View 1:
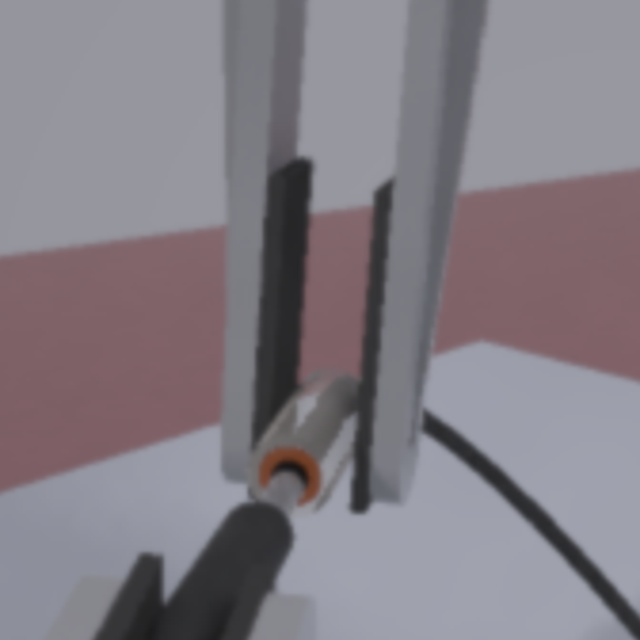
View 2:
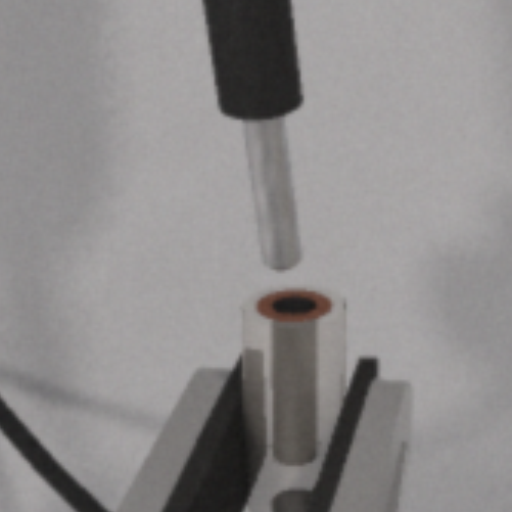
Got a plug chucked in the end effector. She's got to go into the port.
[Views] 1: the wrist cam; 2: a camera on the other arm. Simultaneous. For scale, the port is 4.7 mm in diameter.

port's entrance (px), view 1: [290, 477]
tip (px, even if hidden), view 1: [287, 487]
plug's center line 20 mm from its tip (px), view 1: [253, 541]
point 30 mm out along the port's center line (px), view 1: [216, 594]
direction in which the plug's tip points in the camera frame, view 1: [-0.02, -0.23, 0.97]
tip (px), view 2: [283, 263]
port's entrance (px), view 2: [294, 305]
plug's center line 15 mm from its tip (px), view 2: [265, 131]
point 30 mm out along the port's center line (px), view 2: [292, 24]
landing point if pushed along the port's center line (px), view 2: [283, 309]
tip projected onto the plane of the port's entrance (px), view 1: [298, 470]
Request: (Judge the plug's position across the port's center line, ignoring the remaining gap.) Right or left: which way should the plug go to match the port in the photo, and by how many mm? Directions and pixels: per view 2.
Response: Right, 1.1 mm
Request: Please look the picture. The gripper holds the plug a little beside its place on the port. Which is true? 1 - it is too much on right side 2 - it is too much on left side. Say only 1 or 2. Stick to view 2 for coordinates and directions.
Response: 2
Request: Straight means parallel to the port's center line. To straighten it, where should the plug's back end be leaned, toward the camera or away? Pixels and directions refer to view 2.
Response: It should be leaned away from the camera.
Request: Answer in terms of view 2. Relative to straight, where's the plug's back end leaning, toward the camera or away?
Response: It's leaning toward the camera.
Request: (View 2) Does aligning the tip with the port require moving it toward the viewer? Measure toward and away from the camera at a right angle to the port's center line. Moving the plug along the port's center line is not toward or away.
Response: no
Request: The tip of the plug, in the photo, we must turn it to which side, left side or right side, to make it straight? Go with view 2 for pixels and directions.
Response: left
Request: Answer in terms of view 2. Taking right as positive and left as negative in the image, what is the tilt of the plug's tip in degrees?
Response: 6°
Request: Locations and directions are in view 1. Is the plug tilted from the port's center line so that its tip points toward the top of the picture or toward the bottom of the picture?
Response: down
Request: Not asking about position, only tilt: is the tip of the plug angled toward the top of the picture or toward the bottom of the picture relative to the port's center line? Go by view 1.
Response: down
